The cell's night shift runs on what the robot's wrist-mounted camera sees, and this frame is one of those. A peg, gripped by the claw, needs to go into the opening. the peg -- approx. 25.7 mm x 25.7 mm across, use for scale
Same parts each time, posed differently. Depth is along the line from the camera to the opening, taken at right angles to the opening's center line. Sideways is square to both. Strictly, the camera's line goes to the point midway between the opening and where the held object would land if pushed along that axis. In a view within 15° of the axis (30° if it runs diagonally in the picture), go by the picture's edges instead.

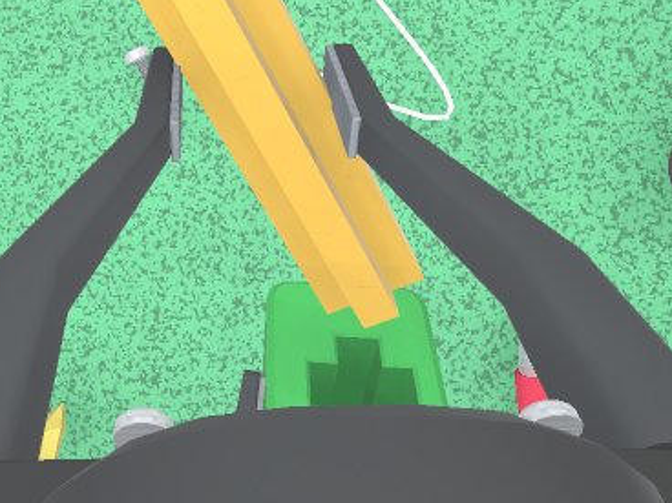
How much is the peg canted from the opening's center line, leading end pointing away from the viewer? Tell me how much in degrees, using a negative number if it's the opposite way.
-3
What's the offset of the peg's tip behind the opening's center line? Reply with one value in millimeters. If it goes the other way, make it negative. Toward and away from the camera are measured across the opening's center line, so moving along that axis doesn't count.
8.2
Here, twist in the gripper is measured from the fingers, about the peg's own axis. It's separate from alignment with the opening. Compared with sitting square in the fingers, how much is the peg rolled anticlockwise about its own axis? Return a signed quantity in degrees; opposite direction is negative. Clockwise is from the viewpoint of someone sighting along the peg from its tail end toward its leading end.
-4
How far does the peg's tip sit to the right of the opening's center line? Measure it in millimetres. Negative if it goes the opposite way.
-3.5

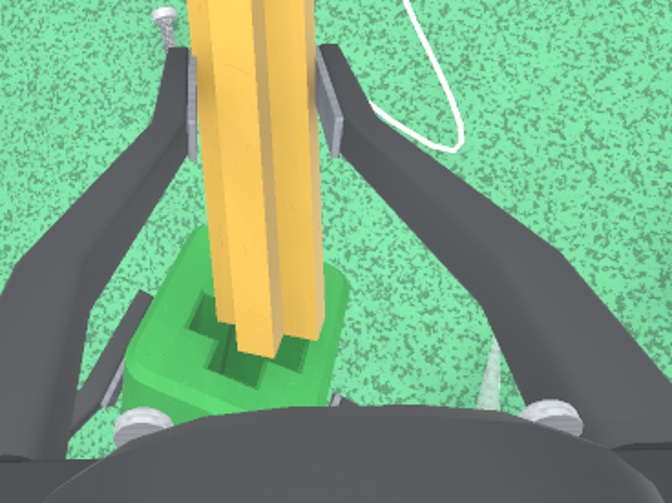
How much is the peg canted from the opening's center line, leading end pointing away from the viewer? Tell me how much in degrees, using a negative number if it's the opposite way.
-10
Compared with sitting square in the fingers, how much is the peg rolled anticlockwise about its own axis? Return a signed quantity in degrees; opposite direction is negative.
-22
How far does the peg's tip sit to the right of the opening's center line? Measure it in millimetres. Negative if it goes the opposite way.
4.8

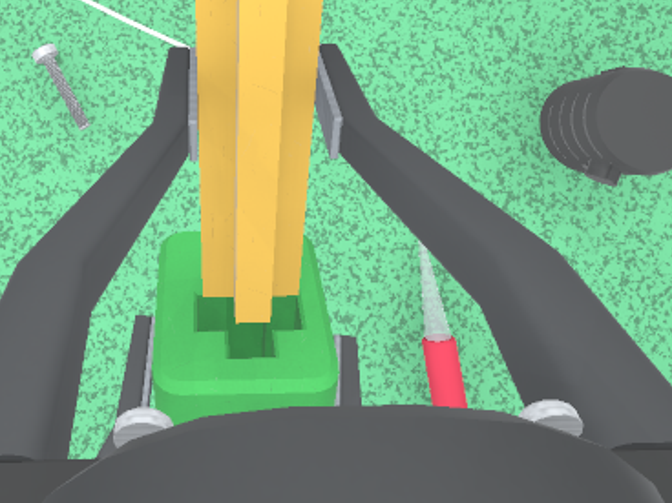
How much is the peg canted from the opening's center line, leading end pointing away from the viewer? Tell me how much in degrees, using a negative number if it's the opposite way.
0
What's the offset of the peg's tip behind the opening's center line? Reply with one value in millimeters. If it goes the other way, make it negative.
0.0
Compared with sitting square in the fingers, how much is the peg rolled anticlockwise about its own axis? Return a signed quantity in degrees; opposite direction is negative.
0
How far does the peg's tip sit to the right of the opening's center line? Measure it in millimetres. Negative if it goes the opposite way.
0.0

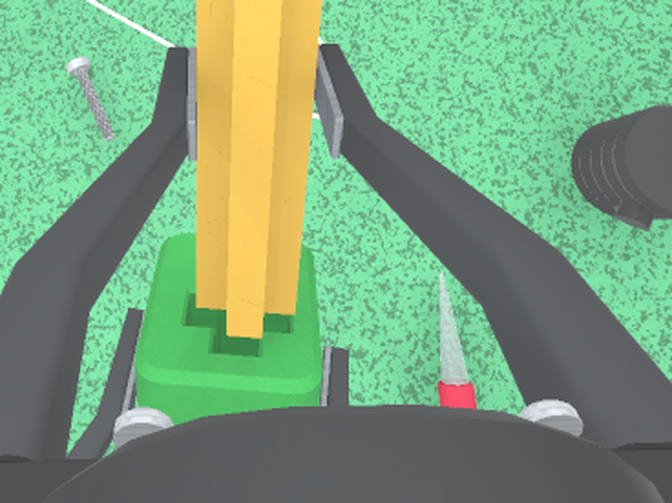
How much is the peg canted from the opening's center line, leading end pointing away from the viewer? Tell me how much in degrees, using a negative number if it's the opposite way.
0
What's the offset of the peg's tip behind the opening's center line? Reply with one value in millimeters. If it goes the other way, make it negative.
-6.2
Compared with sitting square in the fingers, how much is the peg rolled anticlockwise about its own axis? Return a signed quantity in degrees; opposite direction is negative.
-6
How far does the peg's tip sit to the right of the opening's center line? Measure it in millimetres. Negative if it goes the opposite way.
2.0
